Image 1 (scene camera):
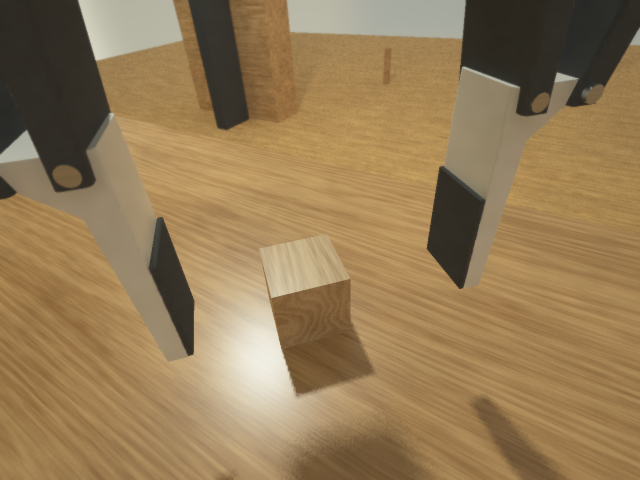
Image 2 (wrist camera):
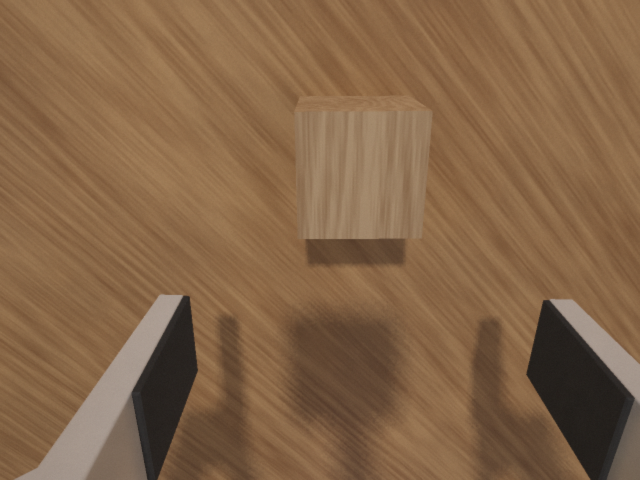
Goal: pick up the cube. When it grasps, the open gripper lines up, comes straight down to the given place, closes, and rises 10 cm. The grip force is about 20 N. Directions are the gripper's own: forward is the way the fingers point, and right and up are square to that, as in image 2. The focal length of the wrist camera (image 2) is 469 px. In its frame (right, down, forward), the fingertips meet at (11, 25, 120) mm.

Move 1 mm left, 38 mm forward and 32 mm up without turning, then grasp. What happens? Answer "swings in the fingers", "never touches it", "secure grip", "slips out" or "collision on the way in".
secure grip

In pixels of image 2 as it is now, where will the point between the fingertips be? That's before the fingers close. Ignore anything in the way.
(355, 173)

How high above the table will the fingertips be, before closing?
11 mm
